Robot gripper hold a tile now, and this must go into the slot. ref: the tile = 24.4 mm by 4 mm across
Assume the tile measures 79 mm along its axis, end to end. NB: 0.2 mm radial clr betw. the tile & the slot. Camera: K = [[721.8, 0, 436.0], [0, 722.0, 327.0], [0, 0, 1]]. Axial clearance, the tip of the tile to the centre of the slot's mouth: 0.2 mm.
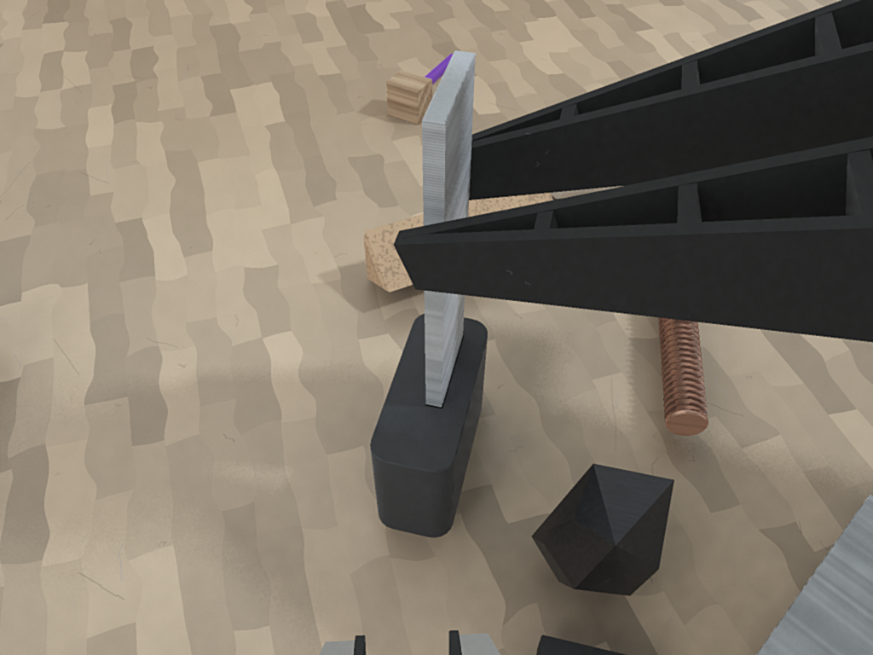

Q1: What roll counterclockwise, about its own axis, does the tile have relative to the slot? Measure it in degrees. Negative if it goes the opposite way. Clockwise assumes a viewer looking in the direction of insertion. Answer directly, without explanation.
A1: 0
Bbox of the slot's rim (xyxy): [425, 332, 464, 408]
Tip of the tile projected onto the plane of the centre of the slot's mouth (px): x=445, y=368
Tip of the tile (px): x=445, y=368
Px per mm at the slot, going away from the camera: 3.0
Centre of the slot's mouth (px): x=445, y=368
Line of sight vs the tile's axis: 39°
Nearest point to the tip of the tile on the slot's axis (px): x=445, y=368
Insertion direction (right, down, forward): [0.00, 0.67, 0.74]
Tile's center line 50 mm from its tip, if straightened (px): x=448, y=215
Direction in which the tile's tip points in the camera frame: [0.00, 0.67, 0.74]
